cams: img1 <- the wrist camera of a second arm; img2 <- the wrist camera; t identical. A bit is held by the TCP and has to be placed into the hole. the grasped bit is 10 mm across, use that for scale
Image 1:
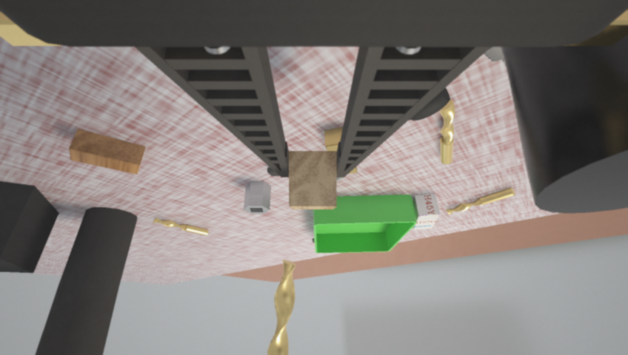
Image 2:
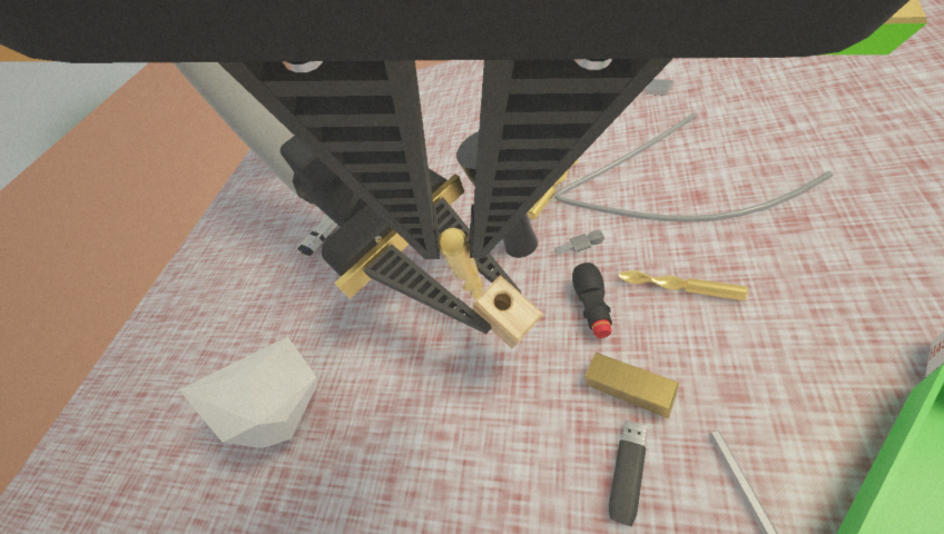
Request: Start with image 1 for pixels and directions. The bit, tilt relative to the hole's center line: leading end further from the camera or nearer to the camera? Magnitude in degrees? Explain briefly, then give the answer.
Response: Leading end at (289, 262)
30 mm back along its center line: (281, 326)
If it were straight, that would be at (289, 324)
The difference has a component of 2.1 px nearer to the camera
At about 1.15 px/mm, that's 2.1 / 1.15 = 1.8 mm
Its rear end leans asin(1.8 / 30) = 3° that way, so its leading end points further from the camera
=> 3 degrees further
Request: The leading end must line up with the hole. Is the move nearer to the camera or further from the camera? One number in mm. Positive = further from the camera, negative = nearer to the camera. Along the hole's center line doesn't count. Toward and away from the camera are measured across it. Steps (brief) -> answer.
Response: Image 1: leading end at (289, 262), hole at (313, 206)
Image 2: leading end at (474, 290), hole at (502, 301)
Let g be the gap along the axis, d the offset away from image 1's camera, and s the offset to the right in image 1
s ≈ -12.3 mm
In image 1 it looks 26.6 mm out along the axis: 0.99 g - 0.13 d - 0.01 s = 26.6
In image 2 it looks -15.4 mm across the axis (right is positive): 0.93 d + 0.36 s = -15.4
Solving: g = 25.2 mm, d = -11.8 mm
=> 11.8
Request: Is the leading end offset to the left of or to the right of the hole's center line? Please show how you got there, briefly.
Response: Leading end at (289, 262), hole at (313, 206)
Gap along the axis ≈ 25.2 mm
Pushed straight in, it lands at (289, 210)
Its miss has a component of 24.6 px to the left
Scale that way ≈ 2.0 px/mm
Offset = 24.6 / 2.0 = 12.3 mm
=> left
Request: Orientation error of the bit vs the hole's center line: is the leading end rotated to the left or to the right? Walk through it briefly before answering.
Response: Leading end at (289, 262)
30 mm back along its center line: (281, 326)
If it were straight, that would be at (289, 324)
The difference has a component of 7.7 px to the left
At about 2.1 px/mm, that's 7.7 / 2.1 = 3.7 mm
Its rear end leans asin(3.7 / 30) = 7° that way, so its leading end points to the right
=> right
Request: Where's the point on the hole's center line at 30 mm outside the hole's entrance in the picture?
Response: (313, 263)
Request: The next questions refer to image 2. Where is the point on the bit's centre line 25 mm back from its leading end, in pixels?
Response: (469, 279)
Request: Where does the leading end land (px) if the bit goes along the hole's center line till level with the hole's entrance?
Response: (473, 301)
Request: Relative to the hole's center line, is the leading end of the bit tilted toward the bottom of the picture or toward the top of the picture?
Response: up
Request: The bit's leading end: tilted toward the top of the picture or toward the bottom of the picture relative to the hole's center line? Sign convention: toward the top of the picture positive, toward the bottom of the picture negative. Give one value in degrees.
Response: 2
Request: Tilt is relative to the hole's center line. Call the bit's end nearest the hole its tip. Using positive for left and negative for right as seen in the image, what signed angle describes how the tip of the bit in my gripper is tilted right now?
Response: -7°
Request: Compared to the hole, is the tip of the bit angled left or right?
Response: Right.
